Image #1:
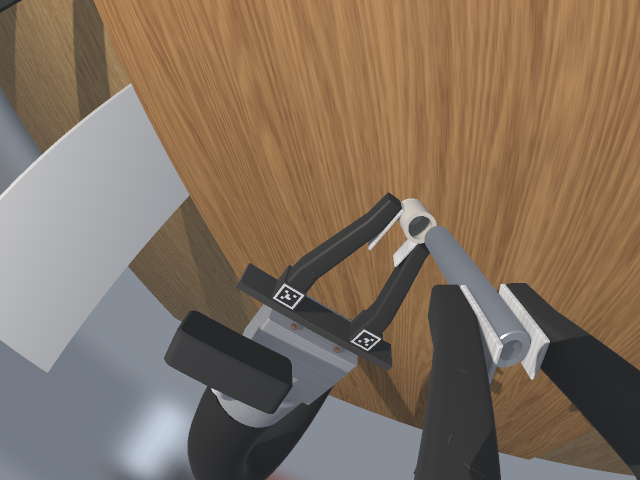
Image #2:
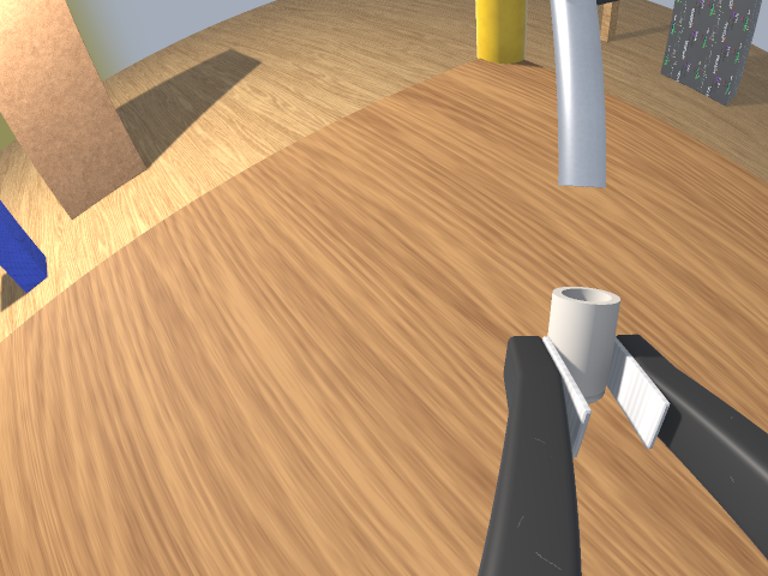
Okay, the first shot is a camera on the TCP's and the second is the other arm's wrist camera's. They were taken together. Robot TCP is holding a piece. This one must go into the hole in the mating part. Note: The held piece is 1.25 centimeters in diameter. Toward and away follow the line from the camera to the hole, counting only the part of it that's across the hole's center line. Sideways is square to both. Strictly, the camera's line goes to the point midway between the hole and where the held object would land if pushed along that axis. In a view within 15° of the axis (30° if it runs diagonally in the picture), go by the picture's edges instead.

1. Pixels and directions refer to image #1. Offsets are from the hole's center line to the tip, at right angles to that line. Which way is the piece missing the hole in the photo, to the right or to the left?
It's missing it to the right.
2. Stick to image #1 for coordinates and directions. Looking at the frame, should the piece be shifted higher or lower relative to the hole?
Lower
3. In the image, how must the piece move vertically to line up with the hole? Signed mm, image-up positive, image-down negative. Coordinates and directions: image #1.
-4.8 mm
